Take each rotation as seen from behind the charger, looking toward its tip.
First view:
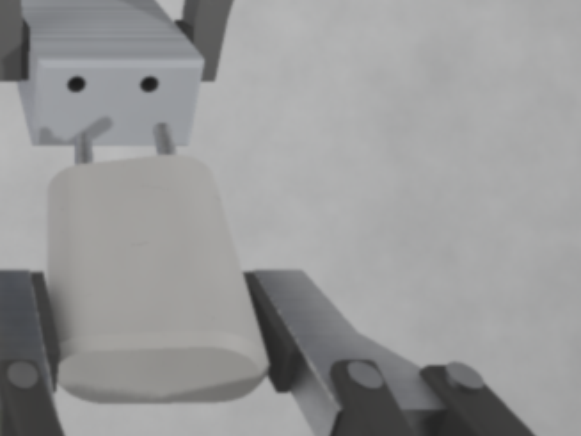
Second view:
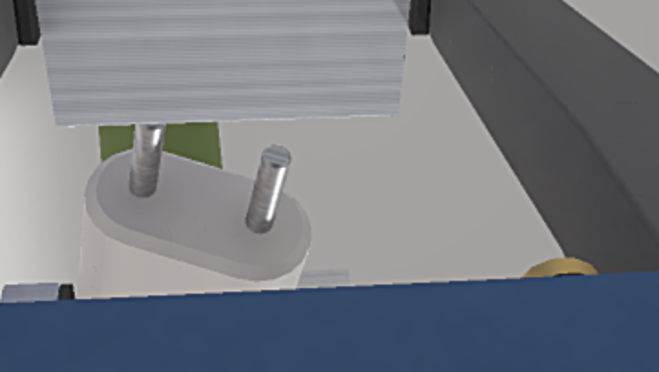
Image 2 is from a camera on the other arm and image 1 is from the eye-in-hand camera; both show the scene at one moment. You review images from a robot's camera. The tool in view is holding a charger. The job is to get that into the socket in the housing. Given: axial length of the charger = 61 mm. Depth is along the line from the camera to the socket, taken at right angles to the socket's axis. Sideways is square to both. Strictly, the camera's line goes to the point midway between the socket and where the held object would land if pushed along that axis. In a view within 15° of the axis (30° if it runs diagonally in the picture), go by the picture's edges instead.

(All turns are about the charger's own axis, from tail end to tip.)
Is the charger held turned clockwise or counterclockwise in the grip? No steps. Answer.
counterclockwise
